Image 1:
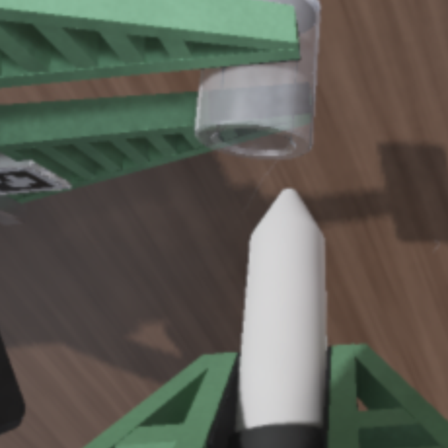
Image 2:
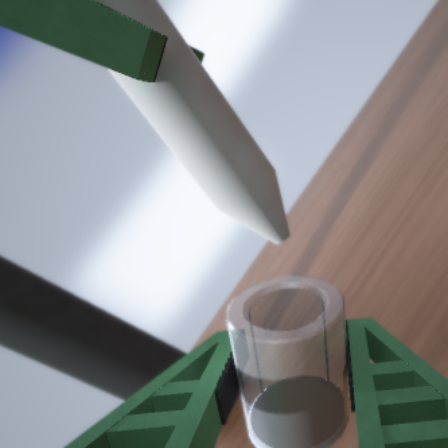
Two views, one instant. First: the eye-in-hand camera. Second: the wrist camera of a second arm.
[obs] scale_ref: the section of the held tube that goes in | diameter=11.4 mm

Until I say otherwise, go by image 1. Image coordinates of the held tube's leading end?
[289, 195]

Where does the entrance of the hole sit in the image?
[254, 143]

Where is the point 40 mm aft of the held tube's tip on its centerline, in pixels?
[282, 430]

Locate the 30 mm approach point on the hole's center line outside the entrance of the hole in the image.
[240, 321]

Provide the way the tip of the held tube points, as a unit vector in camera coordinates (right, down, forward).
[-0.07, -0.76, 0.64]

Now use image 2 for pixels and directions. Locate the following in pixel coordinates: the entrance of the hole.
[286, 303]

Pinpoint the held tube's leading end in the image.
[283, 239]

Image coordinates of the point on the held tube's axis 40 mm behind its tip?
[115, 11]

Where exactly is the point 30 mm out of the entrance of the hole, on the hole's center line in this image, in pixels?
[264, 114]

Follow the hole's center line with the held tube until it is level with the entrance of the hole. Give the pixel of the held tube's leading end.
[288, 283]

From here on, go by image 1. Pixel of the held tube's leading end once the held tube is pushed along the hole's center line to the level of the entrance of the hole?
[292, 144]

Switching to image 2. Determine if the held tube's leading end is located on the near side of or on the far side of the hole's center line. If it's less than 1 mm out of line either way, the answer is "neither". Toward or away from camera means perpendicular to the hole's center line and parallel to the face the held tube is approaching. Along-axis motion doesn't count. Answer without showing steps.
far side

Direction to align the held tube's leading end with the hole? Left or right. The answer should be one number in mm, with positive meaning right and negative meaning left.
-1

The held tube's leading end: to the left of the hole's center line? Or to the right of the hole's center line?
right

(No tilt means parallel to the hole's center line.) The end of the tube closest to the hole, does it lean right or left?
It leans right.

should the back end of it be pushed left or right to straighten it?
right

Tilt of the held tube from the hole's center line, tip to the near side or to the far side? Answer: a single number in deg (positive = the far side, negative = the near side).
-11

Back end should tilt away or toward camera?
toward

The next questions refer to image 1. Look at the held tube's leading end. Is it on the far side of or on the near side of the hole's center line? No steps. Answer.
near side

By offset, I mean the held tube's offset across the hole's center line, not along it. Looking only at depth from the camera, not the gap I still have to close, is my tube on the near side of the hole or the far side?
It's on the near side.
